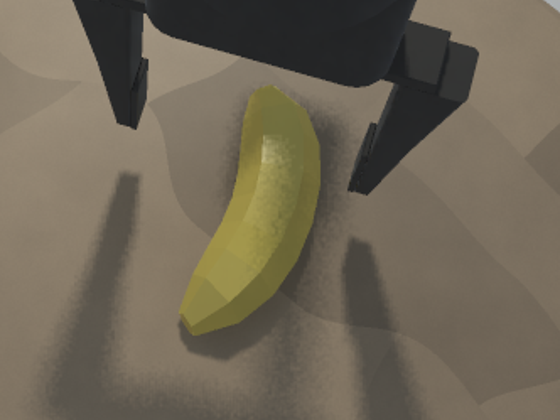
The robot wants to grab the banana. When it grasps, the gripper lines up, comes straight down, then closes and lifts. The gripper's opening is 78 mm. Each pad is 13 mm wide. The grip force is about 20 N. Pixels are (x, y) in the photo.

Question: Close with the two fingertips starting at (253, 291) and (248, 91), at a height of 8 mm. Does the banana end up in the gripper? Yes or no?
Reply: No
